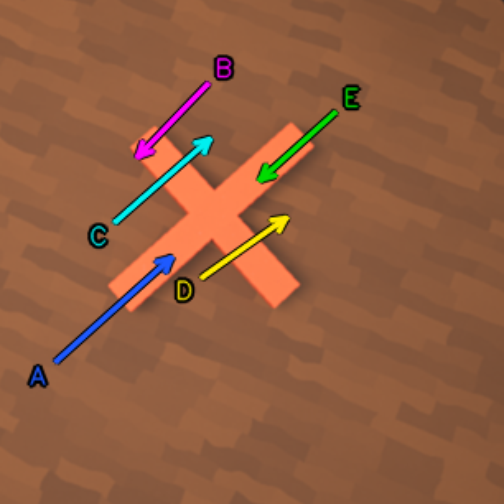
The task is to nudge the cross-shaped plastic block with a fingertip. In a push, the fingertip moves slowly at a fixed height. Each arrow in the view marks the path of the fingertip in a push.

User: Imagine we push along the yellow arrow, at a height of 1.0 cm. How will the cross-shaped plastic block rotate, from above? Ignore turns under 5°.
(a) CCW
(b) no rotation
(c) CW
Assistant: a
